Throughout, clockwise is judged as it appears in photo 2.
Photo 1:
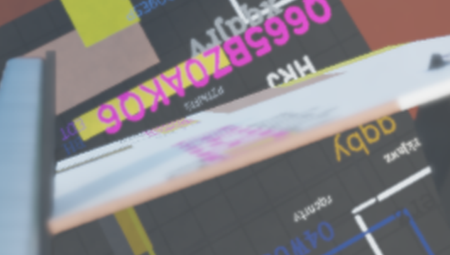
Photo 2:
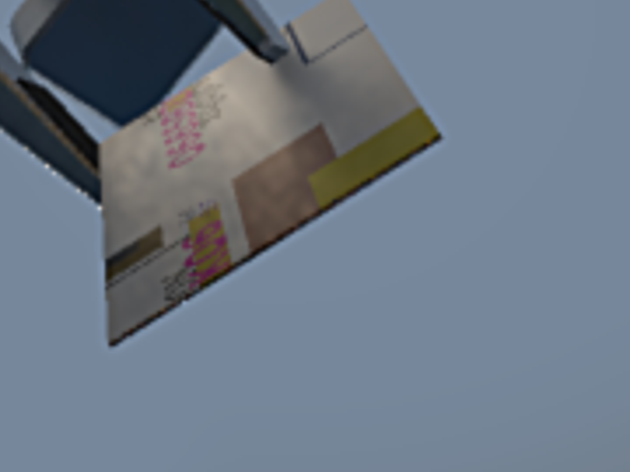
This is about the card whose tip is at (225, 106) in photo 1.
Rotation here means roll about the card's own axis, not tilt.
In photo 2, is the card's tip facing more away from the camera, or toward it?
Toward

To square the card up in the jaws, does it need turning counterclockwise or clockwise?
Counterclockwise
